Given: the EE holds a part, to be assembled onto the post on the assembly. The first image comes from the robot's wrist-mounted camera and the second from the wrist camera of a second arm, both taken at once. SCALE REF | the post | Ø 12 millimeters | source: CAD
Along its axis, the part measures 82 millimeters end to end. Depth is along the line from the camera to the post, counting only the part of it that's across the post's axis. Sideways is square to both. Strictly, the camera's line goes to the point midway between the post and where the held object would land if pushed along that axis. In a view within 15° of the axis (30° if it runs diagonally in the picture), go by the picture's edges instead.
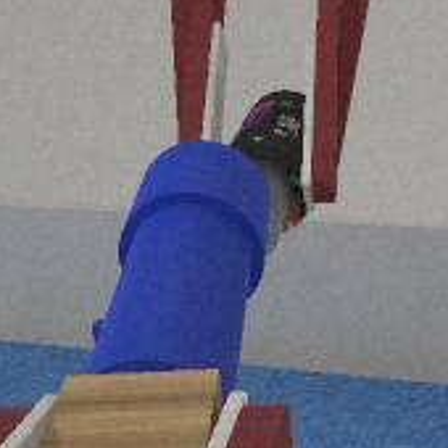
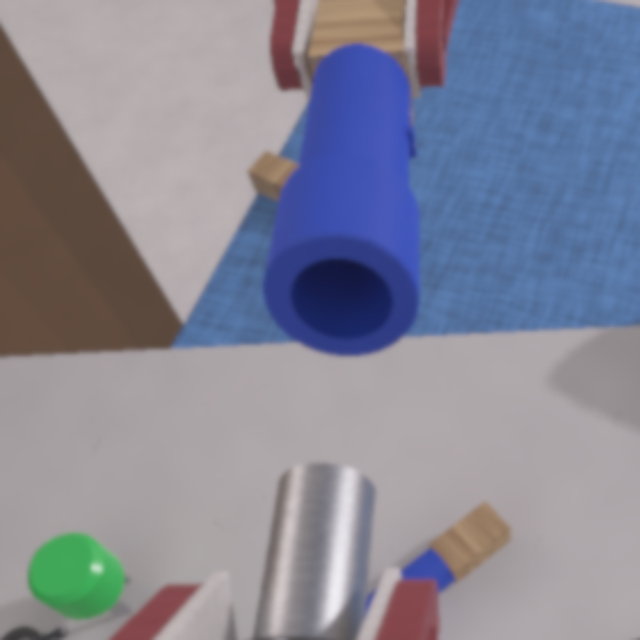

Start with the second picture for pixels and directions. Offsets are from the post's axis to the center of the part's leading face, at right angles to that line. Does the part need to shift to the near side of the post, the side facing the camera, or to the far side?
far

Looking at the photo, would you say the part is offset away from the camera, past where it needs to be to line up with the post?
No

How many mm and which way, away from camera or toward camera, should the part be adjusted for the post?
12.0 mm away from the camera.

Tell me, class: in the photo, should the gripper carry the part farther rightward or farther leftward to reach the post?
It should carry it farther rightward.

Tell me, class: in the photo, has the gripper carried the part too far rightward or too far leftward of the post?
It has carried it too far leftward.

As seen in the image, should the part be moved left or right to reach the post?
Right

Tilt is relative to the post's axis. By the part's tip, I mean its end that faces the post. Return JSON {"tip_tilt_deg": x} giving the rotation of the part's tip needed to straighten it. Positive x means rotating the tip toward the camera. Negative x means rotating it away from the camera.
{"tip_tilt_deg": -8}

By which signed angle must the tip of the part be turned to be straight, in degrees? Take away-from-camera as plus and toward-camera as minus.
+8°
